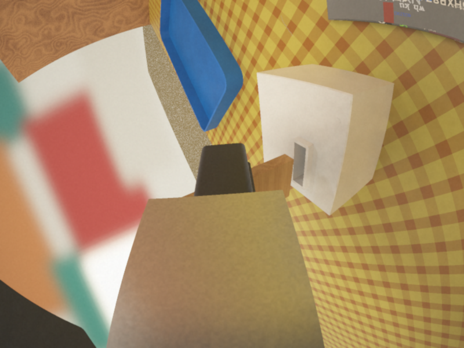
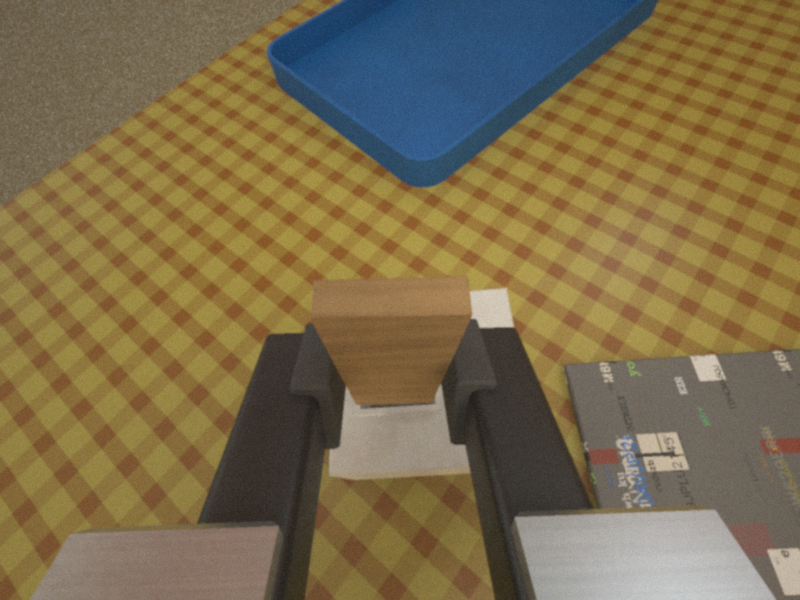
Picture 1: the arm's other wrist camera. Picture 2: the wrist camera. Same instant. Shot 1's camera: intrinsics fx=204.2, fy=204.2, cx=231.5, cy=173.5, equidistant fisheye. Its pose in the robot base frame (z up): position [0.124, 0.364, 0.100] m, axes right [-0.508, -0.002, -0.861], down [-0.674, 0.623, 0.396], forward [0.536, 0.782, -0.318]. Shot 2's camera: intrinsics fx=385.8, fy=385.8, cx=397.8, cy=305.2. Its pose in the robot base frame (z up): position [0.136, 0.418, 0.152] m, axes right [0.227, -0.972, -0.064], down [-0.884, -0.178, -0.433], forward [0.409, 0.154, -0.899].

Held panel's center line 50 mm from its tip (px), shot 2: [391, 319]
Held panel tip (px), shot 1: [287, 175]
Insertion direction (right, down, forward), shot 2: [0.06, 0.43, 0.90]
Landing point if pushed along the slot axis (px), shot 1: [301, 168]

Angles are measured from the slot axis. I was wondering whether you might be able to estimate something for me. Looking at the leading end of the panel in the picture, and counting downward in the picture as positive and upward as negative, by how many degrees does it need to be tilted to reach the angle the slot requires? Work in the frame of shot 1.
-2°

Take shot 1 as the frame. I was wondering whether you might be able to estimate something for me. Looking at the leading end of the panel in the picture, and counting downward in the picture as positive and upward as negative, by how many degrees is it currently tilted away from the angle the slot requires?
+2°

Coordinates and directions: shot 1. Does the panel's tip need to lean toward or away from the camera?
It needs to lean toward the camera.
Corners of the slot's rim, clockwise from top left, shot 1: [294, 142], [306, 148], [302, 187], [292, 179]

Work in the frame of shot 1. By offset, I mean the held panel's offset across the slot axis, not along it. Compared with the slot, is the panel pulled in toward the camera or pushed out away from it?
Pulled in

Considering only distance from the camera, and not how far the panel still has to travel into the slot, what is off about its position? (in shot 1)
It is too close to the camera
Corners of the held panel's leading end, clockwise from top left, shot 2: [356, 385], [430, 382], [431, 402], [356, 405]
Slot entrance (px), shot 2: [397, 394]
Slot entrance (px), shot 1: [298, 165]
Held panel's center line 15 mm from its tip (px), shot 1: [259, 189]
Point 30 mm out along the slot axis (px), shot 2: [387, 361]
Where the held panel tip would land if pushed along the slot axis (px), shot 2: [396, 400]
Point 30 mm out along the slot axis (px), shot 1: [241, 195]
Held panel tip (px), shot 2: [393, 393]
